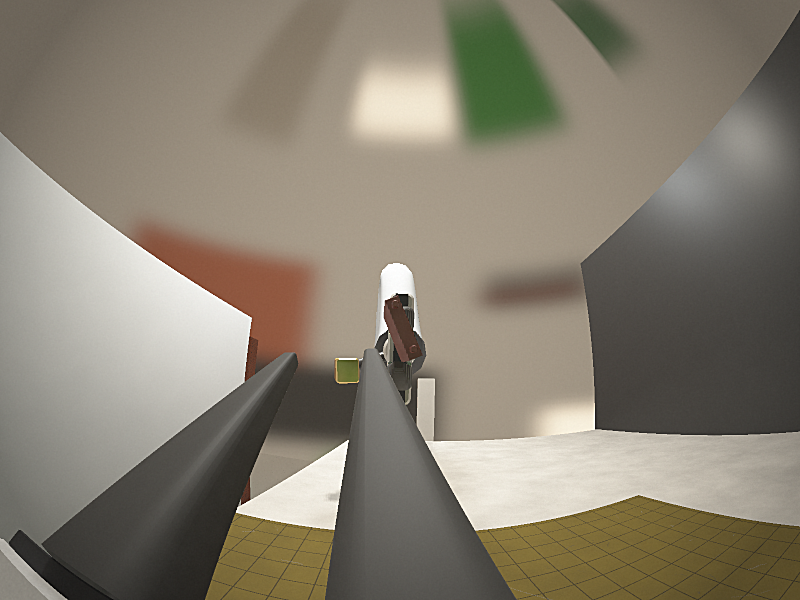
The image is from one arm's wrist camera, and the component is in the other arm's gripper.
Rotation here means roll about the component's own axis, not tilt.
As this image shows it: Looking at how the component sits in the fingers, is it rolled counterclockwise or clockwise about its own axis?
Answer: counterclockwise

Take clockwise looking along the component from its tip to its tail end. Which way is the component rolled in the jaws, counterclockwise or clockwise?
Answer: counterclockwise
